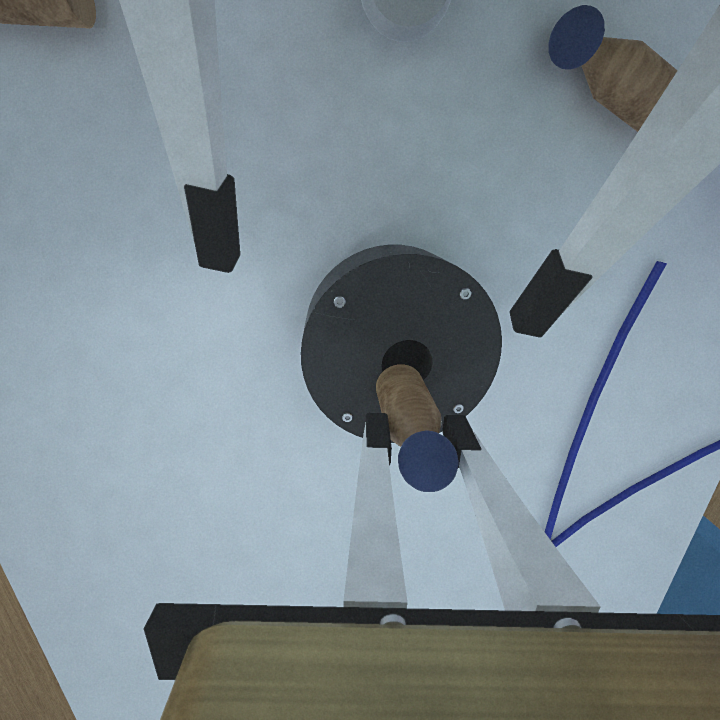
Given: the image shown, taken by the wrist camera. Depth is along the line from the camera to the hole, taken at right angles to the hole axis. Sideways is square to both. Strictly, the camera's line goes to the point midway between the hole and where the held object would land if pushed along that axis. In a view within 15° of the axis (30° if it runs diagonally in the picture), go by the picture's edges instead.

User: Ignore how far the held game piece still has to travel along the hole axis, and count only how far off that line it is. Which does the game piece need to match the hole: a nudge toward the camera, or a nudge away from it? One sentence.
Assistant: It needs a nudge toward the camera.

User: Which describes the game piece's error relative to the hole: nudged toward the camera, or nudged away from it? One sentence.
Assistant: It's nudged away from the camera.
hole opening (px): [407, 364]
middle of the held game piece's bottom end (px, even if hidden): [399, 385]
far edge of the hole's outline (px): [415, 385]
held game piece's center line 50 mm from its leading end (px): [420, 442]
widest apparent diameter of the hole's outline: 52 px
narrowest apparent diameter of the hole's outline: 46 px
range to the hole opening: 19.2 cm
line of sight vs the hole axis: 26 deg
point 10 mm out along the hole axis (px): [411, 372]
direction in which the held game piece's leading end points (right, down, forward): [-0.07, -0.39, 0.92]
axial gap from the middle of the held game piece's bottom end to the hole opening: 0.1 mm
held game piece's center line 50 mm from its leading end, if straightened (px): [420, 442]
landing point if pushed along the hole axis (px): [399, 385]
